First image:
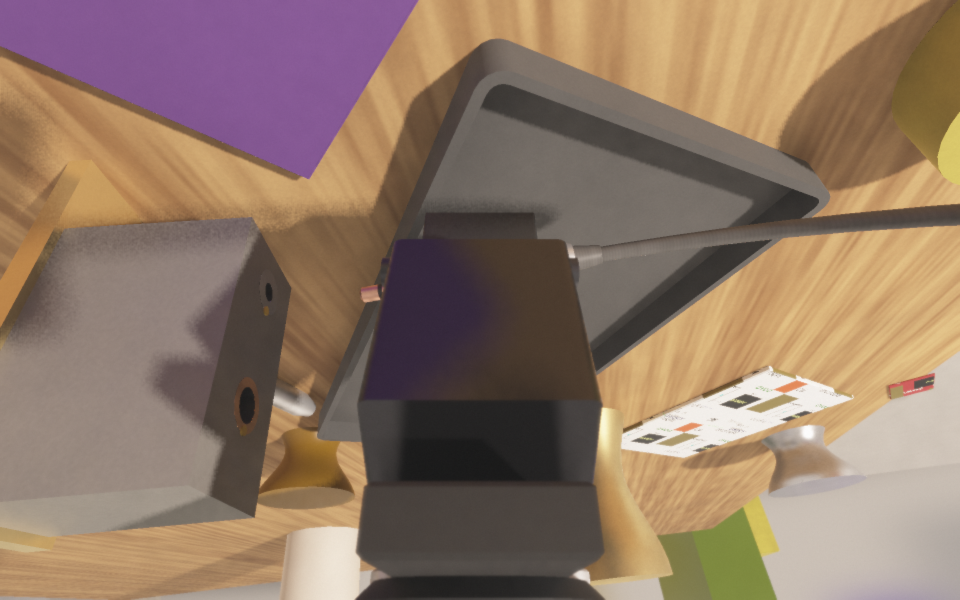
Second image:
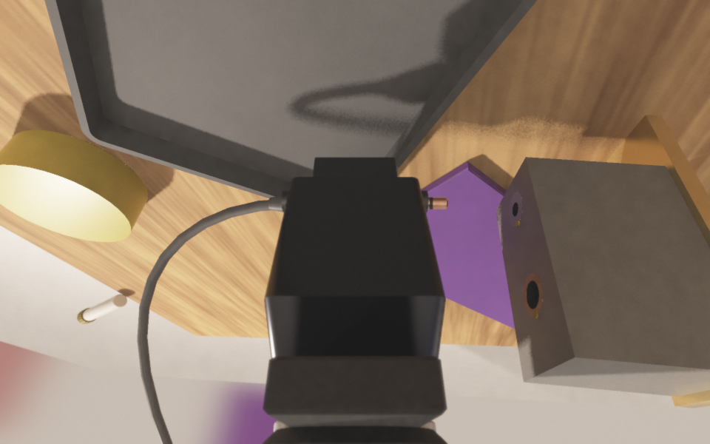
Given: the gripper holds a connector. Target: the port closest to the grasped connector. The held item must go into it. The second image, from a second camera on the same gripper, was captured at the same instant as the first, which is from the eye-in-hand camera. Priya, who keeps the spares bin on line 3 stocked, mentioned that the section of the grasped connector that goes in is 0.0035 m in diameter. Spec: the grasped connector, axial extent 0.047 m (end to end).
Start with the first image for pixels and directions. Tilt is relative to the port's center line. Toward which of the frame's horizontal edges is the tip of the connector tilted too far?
Toward the bottom edge

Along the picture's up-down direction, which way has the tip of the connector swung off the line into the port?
Downward

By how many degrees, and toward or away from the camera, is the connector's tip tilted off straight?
6 degrees, away from the camera.

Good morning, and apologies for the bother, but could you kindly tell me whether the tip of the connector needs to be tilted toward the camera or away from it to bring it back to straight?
Toward

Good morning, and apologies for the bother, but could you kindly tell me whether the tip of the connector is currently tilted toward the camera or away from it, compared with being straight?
Away

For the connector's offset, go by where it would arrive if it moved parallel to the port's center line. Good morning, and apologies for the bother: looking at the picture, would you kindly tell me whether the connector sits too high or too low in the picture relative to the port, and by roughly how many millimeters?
Too low, by 2.1 mm

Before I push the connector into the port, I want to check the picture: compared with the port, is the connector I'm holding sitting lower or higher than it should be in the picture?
lower

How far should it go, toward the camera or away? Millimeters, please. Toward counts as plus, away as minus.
+1.0 mm

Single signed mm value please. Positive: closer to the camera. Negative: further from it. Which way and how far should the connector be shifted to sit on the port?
1.0

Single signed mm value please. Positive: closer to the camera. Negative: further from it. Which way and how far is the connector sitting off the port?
-1.0
